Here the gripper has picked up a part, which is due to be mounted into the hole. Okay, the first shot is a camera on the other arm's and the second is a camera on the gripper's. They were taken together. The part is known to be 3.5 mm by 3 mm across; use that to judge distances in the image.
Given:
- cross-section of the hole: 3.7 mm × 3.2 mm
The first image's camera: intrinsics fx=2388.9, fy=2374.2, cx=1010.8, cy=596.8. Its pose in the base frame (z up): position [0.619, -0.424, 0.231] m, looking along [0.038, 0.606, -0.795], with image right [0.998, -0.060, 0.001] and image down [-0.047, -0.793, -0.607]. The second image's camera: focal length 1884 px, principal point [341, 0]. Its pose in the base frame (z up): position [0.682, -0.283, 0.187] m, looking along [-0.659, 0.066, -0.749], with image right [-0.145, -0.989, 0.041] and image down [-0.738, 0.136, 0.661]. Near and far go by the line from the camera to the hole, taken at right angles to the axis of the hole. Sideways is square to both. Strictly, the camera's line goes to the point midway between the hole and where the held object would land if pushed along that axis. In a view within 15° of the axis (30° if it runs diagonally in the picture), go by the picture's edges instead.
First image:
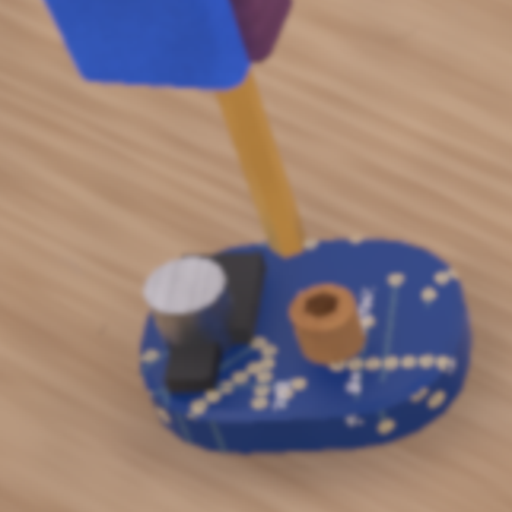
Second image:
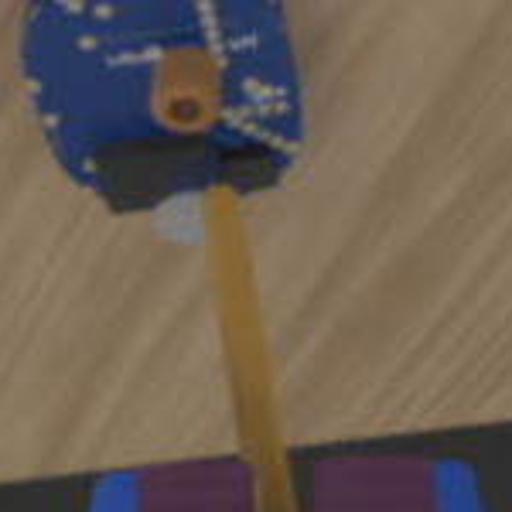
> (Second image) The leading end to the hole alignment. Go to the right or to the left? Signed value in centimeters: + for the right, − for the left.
-0.3
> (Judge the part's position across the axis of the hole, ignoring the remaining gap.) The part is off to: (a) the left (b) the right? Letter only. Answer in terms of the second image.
b
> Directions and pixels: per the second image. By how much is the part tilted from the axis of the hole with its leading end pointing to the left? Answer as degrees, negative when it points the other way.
+7
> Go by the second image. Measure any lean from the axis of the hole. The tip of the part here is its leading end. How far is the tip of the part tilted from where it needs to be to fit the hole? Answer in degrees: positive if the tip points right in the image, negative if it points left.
-7°
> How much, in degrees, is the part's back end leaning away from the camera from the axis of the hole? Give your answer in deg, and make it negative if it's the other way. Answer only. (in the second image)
-4
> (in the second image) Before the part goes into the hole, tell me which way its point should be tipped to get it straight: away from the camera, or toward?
Toward
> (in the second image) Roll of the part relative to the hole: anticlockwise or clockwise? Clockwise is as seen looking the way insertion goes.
Clockwise
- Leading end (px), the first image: [289, 244]
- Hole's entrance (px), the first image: [321, 304]
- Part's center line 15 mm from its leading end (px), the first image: [252, 138]
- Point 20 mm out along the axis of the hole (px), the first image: [271, 151]
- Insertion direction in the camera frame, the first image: [0.00, 0.61, 0.79]
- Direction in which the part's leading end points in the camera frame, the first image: [-0.05, 0.50, 0.87]
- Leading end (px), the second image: [218, 196]
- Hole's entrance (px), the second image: [185, 110]
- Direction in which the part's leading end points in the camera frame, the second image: [-0.17, -0.61, 0.78]
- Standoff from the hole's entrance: 1.1 cm
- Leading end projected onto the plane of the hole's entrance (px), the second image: [219, 106]
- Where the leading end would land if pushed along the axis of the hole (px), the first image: [316, 328]
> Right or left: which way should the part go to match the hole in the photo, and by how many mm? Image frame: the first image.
Right, 1 mm
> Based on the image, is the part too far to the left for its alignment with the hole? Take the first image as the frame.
Yes
